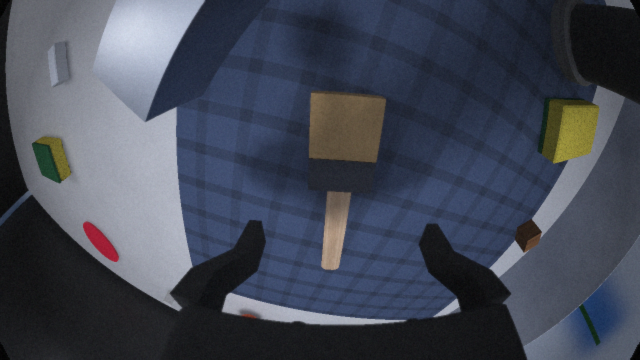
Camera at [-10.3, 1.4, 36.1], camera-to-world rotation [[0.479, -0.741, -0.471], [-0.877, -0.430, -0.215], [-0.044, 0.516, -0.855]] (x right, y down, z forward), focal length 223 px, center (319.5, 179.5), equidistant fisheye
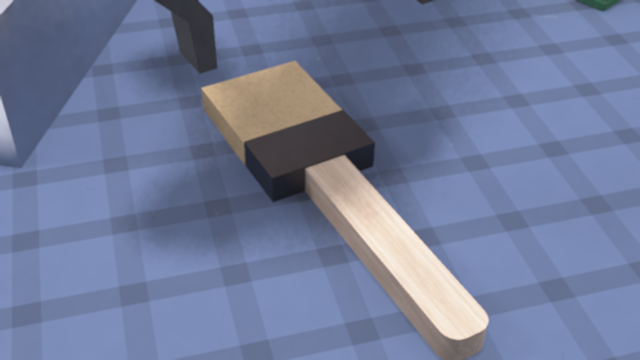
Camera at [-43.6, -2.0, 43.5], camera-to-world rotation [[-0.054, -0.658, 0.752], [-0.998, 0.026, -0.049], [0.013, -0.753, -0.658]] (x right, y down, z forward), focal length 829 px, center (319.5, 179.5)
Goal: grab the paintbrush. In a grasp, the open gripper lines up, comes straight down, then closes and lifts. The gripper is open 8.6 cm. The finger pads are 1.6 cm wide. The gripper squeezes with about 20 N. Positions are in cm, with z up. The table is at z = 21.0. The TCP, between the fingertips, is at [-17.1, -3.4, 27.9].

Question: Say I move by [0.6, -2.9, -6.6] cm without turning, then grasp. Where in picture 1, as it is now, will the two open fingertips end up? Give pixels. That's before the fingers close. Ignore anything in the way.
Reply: [321, 181] and [425, 184]

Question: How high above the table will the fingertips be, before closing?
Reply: 0.4 cm

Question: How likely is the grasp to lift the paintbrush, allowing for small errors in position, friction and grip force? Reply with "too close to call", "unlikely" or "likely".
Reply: unlikely
